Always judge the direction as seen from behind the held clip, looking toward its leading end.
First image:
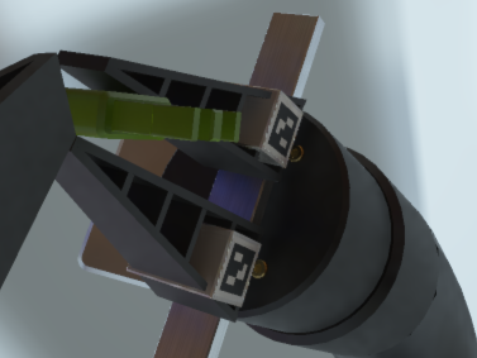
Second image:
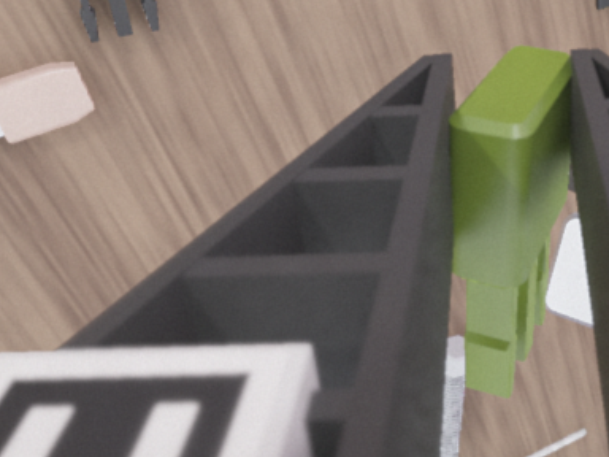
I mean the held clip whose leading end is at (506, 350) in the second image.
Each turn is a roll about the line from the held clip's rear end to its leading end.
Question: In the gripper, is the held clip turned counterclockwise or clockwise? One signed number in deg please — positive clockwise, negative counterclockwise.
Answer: 19
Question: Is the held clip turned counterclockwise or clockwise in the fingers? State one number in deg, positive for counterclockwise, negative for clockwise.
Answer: -19
